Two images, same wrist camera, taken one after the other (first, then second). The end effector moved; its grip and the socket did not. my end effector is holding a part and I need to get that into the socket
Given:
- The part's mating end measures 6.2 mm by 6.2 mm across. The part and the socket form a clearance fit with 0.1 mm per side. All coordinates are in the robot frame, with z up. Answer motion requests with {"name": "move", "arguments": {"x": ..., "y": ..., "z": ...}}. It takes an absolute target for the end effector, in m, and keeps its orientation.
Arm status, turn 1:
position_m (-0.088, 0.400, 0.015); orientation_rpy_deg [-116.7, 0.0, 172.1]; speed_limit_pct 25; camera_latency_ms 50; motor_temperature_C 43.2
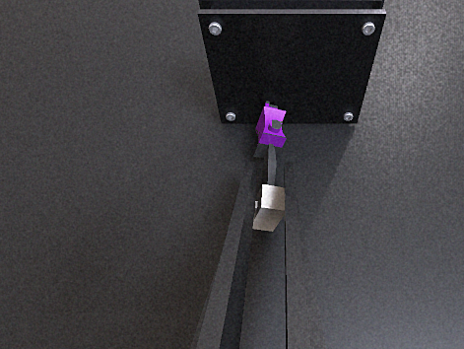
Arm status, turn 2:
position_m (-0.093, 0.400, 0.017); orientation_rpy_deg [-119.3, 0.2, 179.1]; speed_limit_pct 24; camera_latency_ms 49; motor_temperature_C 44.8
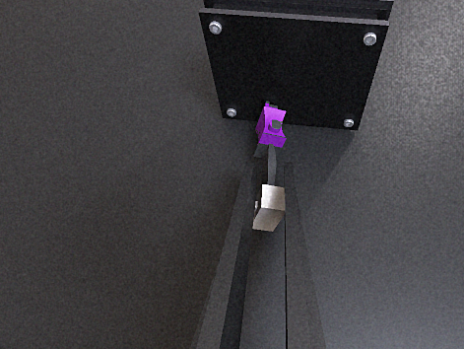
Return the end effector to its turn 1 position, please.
{"name": "move", "arguments": {"x": -0.088, "y": 0.400, "z": 0.015}}
